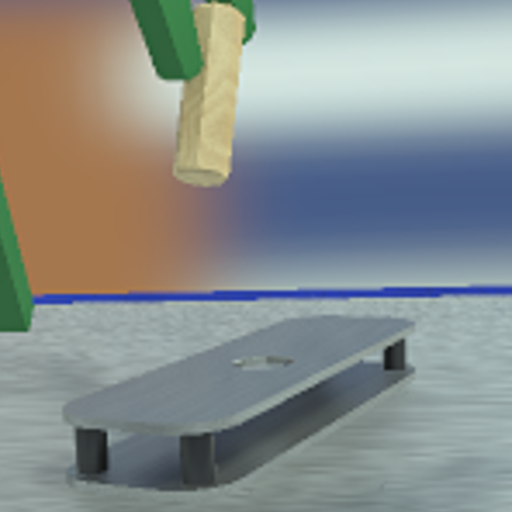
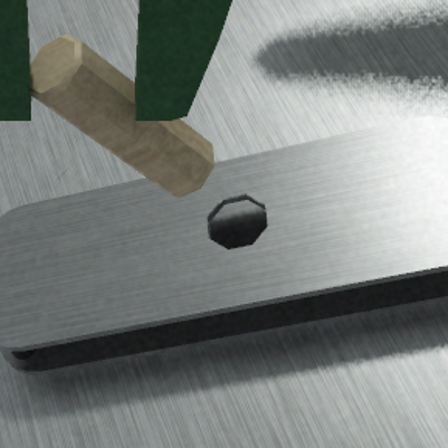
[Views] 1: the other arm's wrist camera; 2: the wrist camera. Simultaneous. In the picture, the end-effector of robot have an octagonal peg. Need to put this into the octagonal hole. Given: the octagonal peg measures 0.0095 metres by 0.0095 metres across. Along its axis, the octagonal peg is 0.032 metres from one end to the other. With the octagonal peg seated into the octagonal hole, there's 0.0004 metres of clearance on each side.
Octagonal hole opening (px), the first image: (263, 362)
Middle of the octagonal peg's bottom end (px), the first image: (200, 179)
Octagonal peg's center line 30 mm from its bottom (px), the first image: (216, 23)
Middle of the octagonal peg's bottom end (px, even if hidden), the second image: (190, 168)
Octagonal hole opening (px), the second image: (236, 221)
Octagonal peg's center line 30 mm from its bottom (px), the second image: (60, 72)
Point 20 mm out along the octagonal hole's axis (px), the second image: (207, 158)
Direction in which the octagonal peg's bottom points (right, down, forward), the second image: [0.63, 0.48, 0.60]
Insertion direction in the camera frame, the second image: [0.34, 0.61, 0.72]
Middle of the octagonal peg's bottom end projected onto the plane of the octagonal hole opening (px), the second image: (242, 276)
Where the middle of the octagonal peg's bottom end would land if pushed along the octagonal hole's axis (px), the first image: (210, 359)
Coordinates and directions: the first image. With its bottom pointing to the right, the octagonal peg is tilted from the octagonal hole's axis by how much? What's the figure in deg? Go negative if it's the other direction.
-9
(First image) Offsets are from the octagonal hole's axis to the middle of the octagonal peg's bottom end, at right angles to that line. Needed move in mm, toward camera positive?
5.5 mm
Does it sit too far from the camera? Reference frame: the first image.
Yes.
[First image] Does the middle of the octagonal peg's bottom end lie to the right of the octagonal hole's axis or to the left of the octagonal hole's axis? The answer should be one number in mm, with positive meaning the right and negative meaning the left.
-9.5
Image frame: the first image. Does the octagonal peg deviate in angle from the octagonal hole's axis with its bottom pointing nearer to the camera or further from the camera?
Nearer
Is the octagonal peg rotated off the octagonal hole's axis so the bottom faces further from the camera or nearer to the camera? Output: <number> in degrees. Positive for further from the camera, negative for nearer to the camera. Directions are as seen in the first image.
-18
